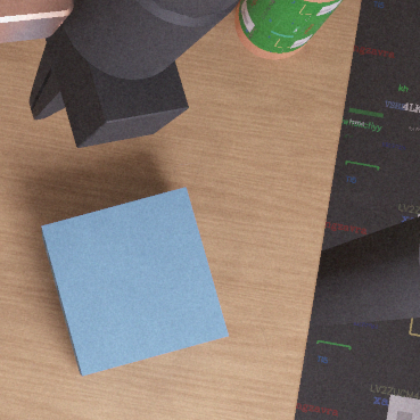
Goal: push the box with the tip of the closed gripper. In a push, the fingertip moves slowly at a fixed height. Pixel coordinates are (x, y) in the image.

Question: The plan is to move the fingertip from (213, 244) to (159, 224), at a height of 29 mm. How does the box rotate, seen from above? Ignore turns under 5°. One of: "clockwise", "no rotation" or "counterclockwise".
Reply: counterclockwise
